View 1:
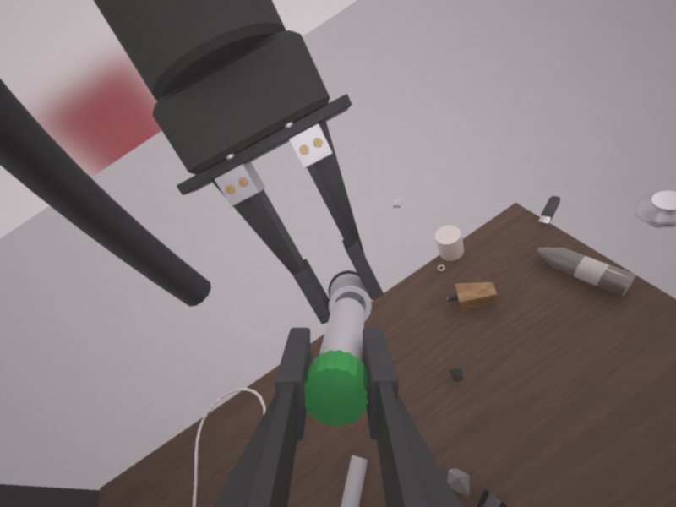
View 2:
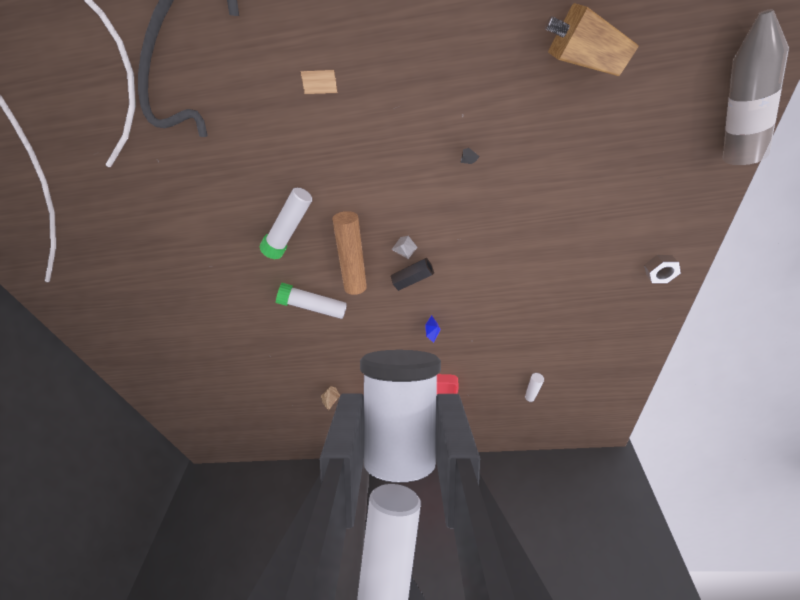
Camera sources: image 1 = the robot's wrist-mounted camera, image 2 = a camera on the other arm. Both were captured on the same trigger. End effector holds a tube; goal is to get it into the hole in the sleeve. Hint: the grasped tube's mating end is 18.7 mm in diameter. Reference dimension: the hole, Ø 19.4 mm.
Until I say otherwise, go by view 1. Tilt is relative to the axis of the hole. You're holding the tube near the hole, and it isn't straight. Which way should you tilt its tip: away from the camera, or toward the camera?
away
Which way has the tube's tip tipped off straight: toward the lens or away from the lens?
Toward the lens, by 4°.
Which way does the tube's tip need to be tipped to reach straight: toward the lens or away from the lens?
Away from the lens, by 4°.
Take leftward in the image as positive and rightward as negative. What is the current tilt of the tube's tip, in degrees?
-6°
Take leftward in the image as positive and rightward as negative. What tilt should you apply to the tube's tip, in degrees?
6°
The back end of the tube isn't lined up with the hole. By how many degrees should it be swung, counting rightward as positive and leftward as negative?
+6°
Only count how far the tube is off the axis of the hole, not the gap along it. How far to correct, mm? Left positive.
-2 mm
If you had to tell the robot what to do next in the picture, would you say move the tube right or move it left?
I'd say move it right.
